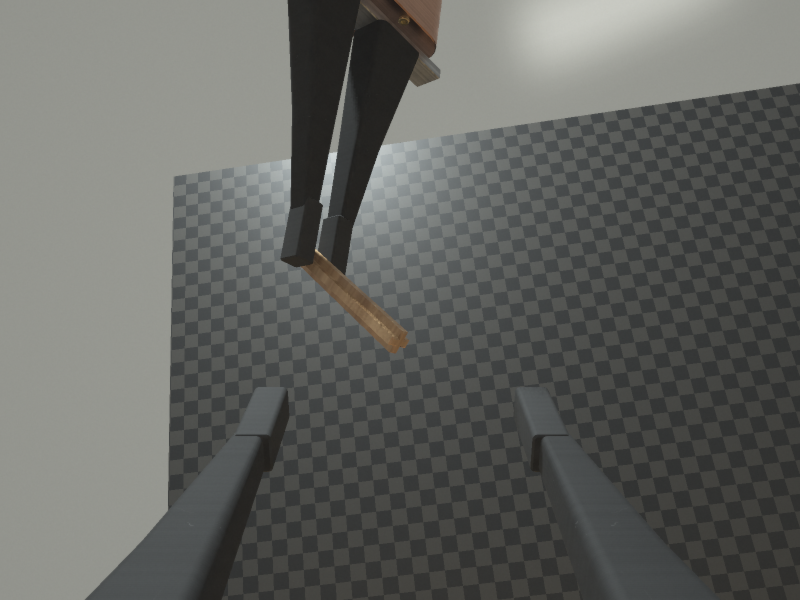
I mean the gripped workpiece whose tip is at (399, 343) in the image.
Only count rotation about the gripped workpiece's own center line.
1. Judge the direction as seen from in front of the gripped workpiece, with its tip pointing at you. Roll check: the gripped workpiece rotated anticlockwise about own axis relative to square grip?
Yes
